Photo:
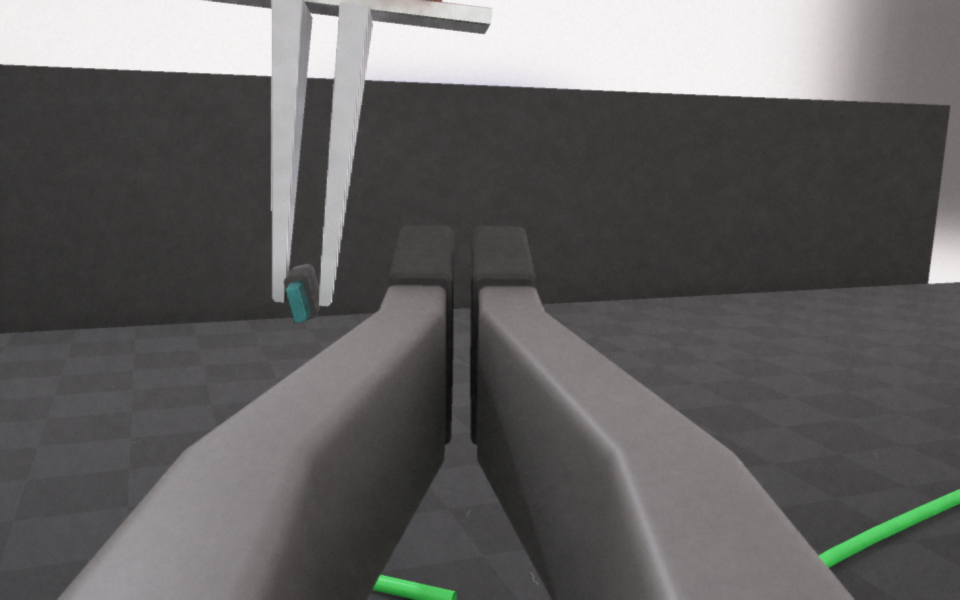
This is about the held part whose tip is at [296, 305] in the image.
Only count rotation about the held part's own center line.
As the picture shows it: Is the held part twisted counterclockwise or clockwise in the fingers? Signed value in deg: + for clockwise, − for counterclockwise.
-19
